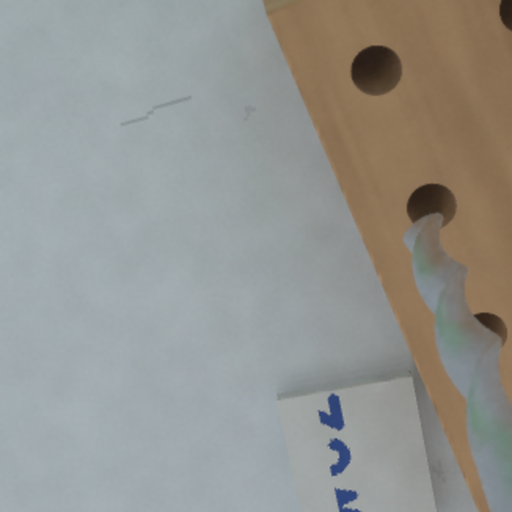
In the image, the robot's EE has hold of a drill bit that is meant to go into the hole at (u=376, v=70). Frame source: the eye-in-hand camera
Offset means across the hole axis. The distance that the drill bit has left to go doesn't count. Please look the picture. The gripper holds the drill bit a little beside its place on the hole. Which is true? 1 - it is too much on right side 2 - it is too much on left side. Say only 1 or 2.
1
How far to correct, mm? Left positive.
5.3 mm
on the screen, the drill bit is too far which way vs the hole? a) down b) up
a
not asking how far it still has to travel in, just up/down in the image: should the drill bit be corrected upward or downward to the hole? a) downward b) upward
b
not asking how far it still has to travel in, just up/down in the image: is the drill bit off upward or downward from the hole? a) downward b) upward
a
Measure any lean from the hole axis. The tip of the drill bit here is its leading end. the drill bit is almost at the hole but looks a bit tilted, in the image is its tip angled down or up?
its tip is angled up.
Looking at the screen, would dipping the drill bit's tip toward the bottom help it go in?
Yes
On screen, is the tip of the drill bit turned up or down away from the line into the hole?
up
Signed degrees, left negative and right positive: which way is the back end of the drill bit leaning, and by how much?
-3°
